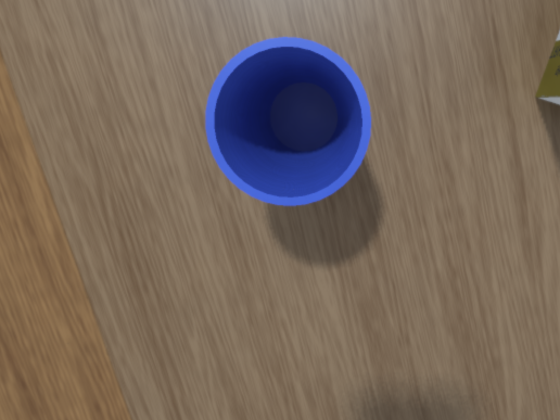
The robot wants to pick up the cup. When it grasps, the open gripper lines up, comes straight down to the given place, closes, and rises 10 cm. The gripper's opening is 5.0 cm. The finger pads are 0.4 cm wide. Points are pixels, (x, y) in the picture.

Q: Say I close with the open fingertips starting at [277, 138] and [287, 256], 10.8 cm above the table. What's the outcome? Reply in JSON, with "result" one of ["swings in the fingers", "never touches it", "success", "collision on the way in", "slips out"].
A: {"result": "success"}
